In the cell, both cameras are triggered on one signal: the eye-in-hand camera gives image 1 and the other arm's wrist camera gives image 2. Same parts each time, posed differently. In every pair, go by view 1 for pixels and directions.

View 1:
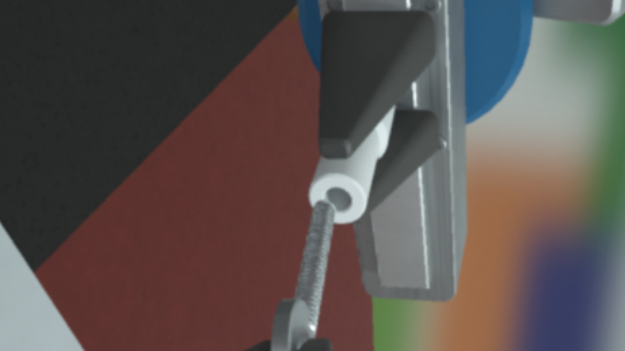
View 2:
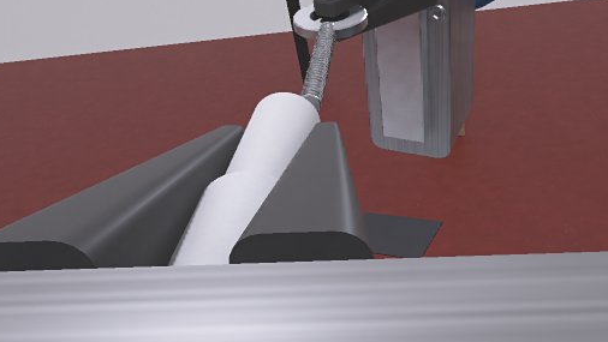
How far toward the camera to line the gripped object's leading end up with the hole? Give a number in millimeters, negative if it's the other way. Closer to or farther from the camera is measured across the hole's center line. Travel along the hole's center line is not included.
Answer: -2.1
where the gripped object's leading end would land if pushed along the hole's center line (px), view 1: (330,188)

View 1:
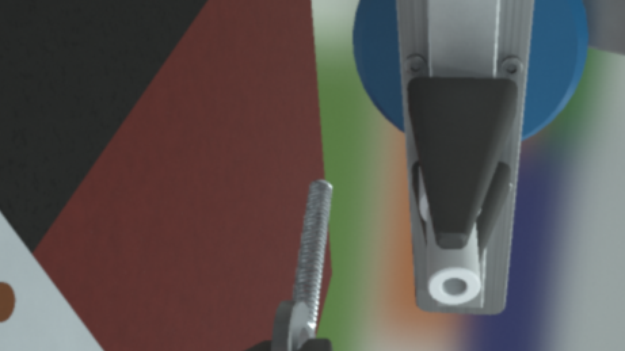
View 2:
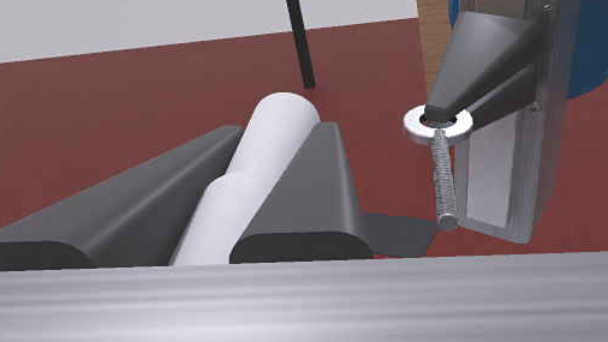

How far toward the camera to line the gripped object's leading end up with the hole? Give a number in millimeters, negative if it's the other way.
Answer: -23.9
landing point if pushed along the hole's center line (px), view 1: (321,186)

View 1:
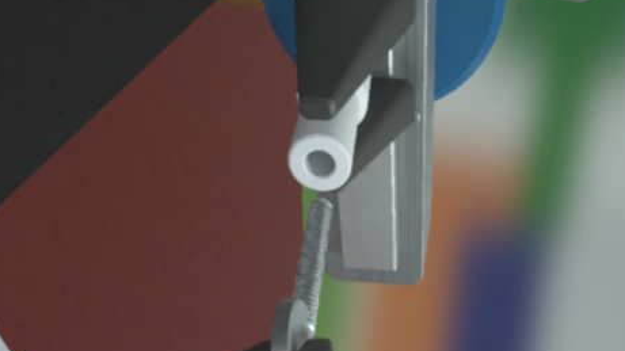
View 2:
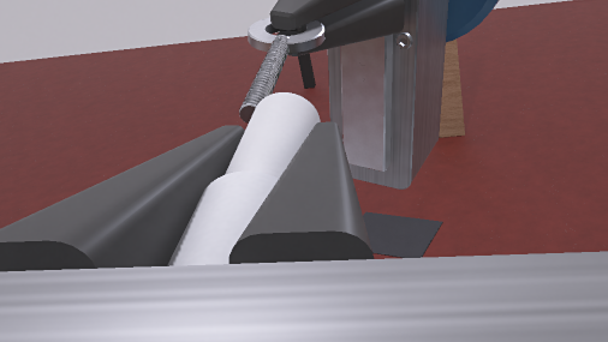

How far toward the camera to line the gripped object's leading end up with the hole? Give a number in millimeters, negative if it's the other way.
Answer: 6.5
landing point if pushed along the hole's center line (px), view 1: (322,198)

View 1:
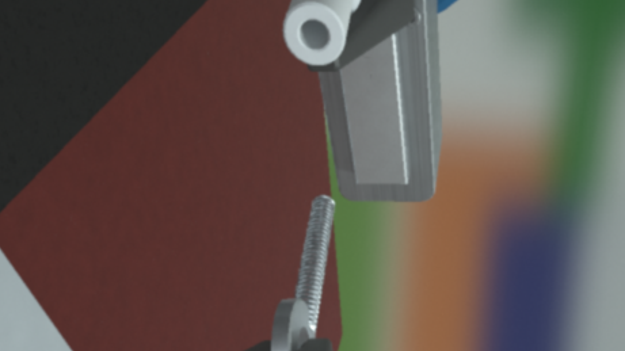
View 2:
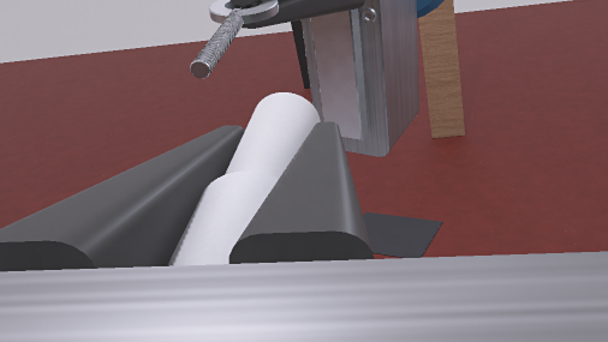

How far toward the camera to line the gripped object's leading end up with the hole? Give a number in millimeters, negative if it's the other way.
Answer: 19.1
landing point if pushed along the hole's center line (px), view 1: (334,142)
